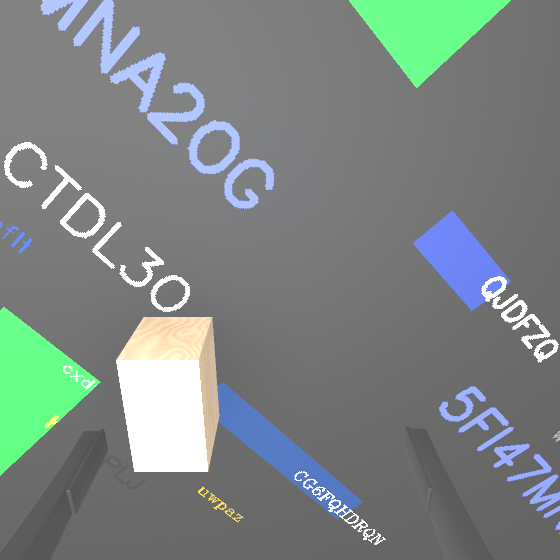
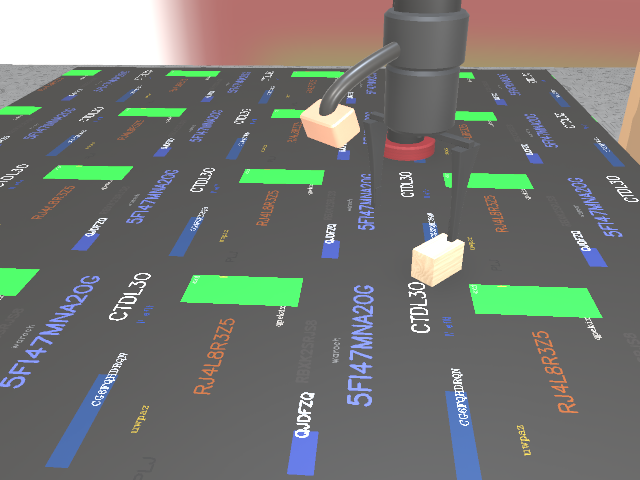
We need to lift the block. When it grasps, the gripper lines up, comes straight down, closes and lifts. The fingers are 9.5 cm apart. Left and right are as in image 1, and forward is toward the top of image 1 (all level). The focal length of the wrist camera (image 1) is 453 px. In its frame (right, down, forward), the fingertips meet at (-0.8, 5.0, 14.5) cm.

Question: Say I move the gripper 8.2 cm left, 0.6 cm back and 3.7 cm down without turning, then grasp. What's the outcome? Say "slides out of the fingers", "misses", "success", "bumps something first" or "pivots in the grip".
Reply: bumps something first

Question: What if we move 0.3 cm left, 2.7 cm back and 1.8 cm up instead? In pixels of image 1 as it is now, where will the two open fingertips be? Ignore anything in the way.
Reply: (88, 550) and (399, 549)

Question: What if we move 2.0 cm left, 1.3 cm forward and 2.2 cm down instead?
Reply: (66, 368) and (334, 365)
